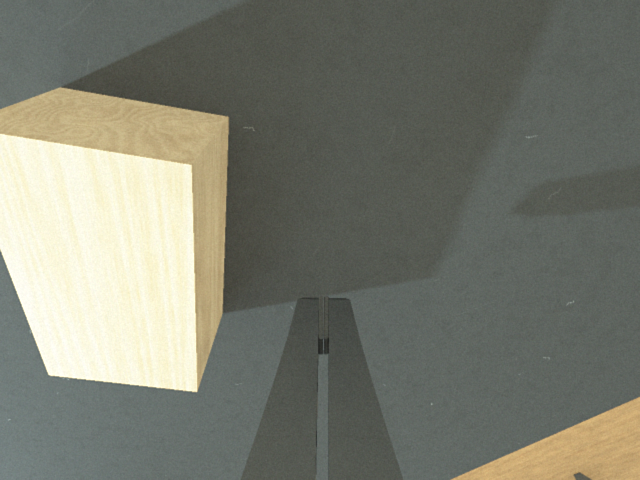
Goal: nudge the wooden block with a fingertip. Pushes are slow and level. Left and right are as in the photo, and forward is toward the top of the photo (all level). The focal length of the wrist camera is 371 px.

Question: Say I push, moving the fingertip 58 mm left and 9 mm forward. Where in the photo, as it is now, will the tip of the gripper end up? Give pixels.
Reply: (148, 282)

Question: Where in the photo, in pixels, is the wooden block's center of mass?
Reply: (134, 252)

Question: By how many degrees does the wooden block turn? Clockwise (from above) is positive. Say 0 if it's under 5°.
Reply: 0

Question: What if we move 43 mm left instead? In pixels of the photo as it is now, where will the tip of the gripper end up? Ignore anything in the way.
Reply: (200, 303)
